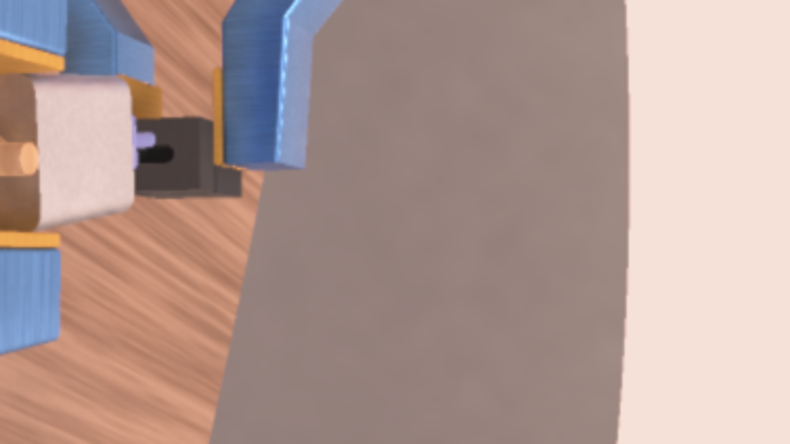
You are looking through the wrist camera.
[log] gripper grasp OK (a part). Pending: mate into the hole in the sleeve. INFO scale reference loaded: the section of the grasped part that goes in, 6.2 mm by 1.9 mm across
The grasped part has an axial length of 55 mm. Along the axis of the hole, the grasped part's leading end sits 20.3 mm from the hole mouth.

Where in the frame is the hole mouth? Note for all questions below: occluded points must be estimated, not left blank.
[152, 154]
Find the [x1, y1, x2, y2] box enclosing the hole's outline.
[131, 145, 173, 163]
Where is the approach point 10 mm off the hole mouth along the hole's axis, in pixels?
[126, 148]
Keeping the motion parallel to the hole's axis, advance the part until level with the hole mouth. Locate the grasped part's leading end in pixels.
[188, 153]
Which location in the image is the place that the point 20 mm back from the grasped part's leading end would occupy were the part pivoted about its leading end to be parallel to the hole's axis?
[71, 122]
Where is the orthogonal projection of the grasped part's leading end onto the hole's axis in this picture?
[96, 141]
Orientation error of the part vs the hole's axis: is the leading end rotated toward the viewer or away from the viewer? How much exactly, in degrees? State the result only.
toward, 2°
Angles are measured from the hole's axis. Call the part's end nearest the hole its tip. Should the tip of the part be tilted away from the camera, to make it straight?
Yes
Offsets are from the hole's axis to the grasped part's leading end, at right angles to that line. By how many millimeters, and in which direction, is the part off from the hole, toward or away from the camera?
5.8 mm toward the camera
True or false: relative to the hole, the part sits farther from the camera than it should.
False
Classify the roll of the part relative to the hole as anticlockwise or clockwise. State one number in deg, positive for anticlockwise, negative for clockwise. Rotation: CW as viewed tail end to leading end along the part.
-1
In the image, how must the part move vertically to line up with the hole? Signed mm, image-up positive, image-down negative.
-1.5 mm
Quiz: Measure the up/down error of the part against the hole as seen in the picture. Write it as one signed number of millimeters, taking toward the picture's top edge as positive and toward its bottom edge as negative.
+1.5 mm
